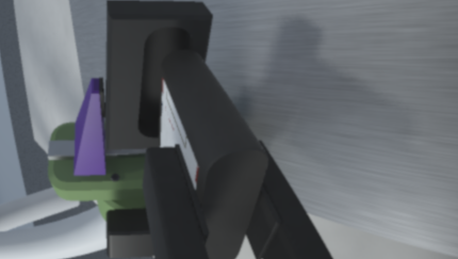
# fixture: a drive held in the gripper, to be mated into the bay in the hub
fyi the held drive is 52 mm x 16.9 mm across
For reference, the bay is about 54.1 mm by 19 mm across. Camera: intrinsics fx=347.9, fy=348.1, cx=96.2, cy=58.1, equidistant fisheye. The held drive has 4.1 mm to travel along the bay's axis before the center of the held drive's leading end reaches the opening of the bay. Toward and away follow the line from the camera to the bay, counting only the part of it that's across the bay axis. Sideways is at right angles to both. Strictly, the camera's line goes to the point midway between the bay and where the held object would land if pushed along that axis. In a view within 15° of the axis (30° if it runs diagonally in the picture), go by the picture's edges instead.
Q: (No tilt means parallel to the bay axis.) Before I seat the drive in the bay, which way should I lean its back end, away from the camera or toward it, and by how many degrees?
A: Away from the camera, by 6 degrees.

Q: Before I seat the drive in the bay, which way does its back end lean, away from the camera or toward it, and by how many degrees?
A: Toward the camera, by 6 degrees.

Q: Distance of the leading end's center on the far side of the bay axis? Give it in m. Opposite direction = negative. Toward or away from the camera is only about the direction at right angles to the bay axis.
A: +0.0091

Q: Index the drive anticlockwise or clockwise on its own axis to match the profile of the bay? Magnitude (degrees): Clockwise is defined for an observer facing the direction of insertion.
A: Clockwise, 4 deg

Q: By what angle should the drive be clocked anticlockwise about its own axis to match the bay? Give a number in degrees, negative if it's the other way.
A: -4

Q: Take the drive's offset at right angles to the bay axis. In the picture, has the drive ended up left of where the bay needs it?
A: No

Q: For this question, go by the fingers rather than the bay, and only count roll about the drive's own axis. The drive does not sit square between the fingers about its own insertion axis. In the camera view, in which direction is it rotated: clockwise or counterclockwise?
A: Counterclockwise

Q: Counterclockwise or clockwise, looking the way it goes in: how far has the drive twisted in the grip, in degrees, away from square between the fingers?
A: counterclockwise, 4 degrees

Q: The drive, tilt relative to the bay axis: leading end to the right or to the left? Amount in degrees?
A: Left, 3 deg

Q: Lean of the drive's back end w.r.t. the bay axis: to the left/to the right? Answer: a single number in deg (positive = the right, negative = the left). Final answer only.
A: +3
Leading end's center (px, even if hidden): (179, 108)
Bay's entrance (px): (164, 88)
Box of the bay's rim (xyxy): [138, 27, 193, 137]
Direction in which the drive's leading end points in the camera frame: [-0.02, -0.40, 0.92]
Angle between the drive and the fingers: 0 deg
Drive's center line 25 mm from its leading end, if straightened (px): (193, 151)
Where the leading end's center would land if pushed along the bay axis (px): (177, 102)
